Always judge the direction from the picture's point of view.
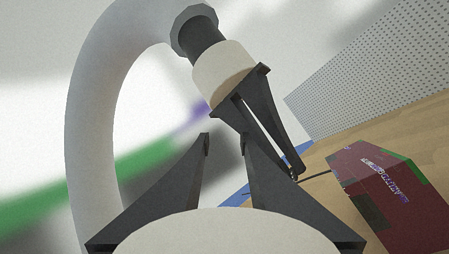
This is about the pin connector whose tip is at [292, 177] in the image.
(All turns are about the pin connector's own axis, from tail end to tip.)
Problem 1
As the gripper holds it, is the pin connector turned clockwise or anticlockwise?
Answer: Clockwise

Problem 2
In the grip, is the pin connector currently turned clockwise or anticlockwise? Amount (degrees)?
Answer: 20° clockwise
